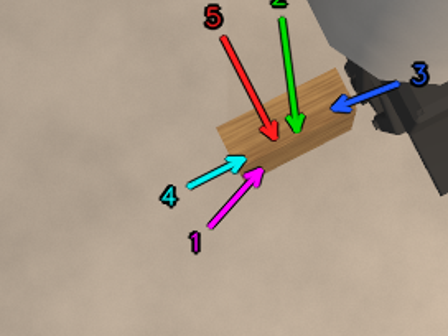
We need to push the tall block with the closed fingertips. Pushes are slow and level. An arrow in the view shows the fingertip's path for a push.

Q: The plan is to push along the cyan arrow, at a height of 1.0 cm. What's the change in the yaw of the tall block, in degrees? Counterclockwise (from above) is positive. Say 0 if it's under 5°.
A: 0

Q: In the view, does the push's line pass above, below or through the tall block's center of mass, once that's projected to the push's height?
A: Through it

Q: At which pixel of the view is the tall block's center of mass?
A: (287, 128)

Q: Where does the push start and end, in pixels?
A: From (189, 186) to (242, 159)
